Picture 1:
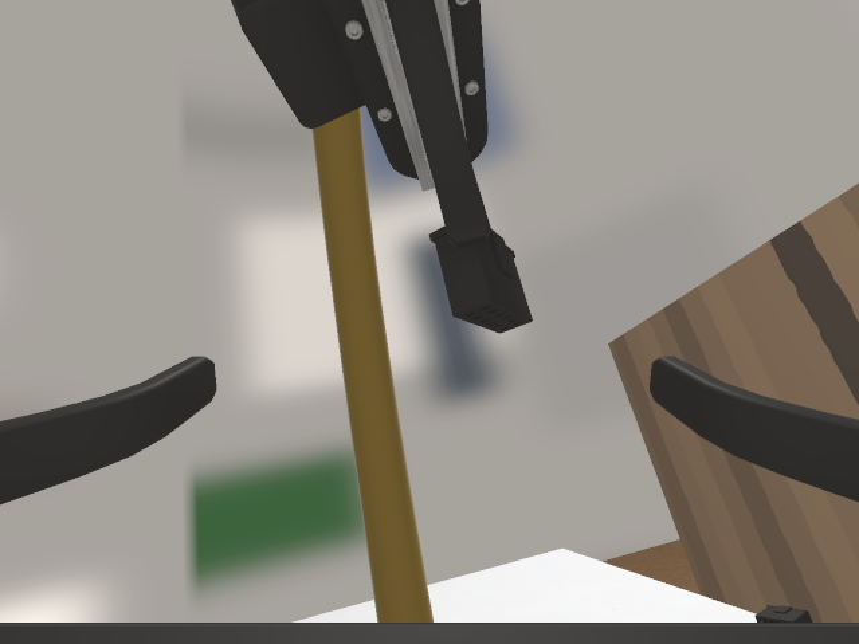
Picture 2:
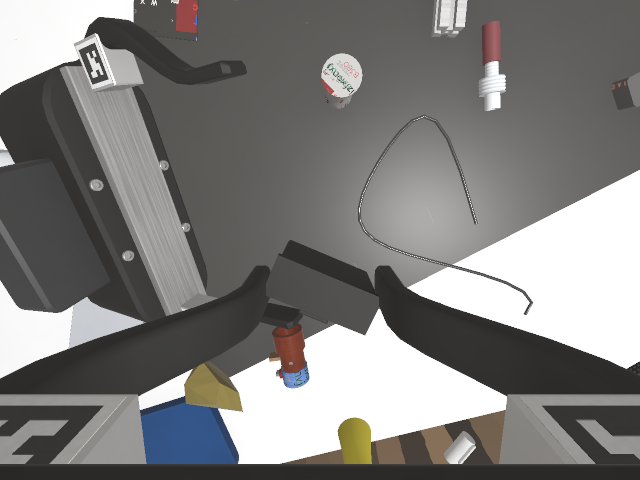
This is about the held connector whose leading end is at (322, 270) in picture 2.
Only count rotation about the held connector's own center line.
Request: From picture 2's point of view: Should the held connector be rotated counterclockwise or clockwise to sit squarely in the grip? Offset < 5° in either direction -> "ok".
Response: counterclockwise

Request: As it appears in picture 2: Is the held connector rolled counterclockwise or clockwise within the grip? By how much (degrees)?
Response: clockwise, 23°

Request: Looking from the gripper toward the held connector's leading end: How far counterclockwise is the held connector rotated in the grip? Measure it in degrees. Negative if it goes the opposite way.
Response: -23
